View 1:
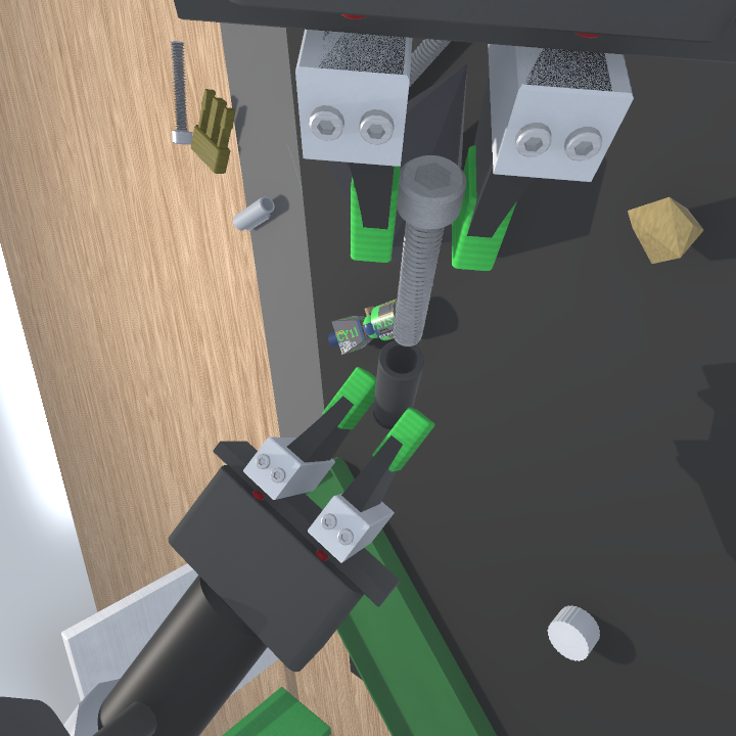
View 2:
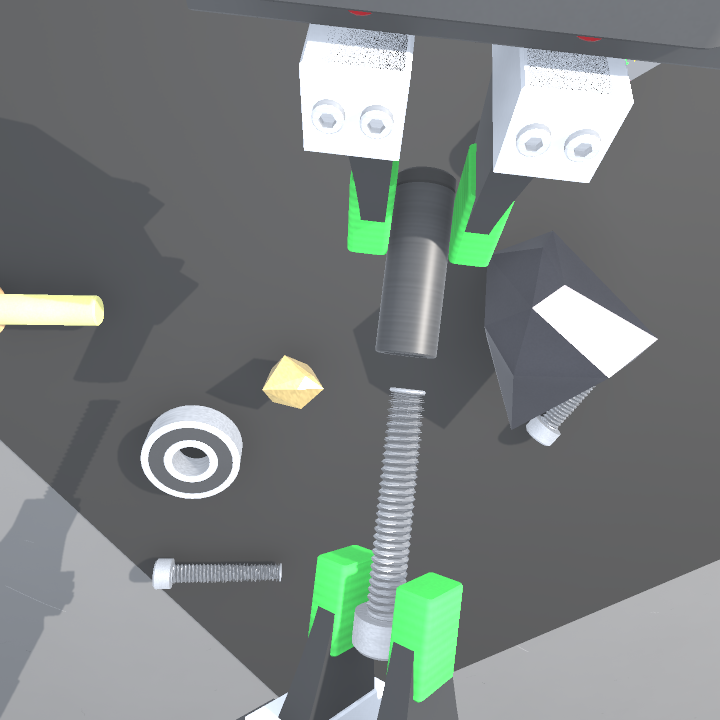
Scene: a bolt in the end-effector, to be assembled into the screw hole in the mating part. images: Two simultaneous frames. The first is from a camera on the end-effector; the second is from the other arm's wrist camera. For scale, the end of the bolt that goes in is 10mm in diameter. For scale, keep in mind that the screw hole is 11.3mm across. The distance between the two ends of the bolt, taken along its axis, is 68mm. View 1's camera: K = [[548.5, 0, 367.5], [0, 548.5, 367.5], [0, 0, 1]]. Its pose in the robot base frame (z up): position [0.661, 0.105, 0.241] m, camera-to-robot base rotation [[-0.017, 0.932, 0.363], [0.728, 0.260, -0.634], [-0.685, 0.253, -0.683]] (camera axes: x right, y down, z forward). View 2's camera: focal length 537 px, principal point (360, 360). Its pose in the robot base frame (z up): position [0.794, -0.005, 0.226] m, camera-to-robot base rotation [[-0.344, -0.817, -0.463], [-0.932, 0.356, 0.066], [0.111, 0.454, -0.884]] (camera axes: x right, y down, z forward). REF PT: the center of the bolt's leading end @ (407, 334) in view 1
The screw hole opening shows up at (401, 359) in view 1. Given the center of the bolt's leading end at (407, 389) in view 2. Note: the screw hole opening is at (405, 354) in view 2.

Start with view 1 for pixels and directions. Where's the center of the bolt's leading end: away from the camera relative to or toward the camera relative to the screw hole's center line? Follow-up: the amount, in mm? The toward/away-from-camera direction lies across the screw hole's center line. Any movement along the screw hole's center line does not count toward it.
Away, 4.7 mm
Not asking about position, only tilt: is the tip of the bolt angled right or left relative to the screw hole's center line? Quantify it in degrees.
Right, 0.7 deg
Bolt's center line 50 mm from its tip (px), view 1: (424, 231)
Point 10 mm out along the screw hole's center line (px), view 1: (404, 344)
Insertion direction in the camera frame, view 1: [-0.03, 0.47, 0.88]
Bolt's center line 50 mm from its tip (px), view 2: (387, 578)
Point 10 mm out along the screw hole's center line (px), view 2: (401, 393)
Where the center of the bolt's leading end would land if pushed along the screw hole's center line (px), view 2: (411, 356)
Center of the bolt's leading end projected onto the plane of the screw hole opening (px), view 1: (404, 347)
